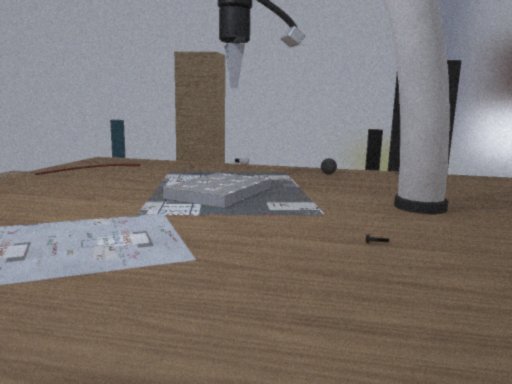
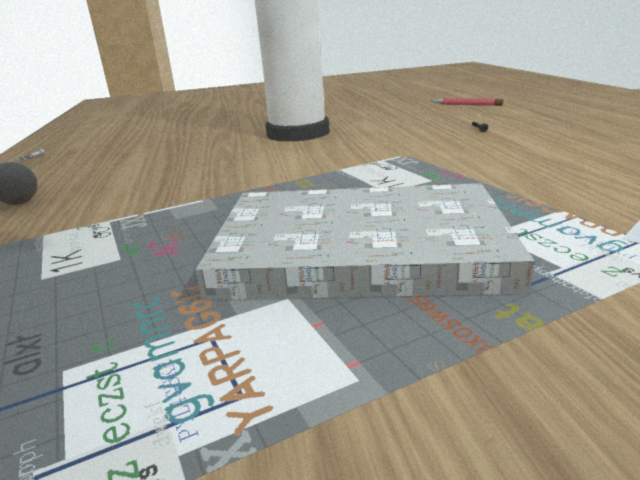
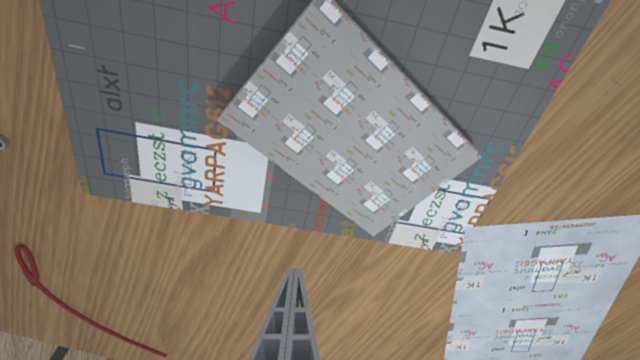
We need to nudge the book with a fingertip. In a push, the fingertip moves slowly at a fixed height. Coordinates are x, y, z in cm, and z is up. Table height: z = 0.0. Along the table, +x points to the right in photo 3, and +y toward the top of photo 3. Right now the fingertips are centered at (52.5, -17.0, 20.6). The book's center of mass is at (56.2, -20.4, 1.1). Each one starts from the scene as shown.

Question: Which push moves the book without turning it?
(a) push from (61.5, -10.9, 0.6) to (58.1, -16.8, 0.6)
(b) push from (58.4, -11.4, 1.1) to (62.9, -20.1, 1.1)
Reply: (a)

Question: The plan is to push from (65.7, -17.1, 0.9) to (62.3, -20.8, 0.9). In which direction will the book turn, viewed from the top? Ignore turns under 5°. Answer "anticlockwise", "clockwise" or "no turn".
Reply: clockwise

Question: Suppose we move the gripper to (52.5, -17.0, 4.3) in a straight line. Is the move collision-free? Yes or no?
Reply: Yes

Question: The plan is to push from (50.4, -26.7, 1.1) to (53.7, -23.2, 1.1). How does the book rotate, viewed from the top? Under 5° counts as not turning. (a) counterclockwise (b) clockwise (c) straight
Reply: c

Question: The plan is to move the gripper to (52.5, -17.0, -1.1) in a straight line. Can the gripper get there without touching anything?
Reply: No.

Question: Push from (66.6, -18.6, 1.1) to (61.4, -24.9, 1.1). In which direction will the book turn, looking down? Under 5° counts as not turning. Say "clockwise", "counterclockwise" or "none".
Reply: clockwise

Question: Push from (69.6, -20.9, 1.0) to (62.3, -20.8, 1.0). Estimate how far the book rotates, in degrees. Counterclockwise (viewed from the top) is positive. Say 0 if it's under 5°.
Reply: -15

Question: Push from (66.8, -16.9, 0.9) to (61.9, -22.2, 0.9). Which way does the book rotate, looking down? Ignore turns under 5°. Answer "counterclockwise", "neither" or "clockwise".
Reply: clockwise

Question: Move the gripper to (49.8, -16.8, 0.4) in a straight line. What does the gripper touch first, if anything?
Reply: The book

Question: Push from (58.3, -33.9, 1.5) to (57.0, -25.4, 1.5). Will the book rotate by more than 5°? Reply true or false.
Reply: true

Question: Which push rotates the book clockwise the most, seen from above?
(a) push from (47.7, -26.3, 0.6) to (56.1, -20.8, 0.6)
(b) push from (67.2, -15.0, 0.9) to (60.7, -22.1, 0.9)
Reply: (b)

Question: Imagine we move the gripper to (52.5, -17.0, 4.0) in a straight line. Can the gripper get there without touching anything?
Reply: Yes.
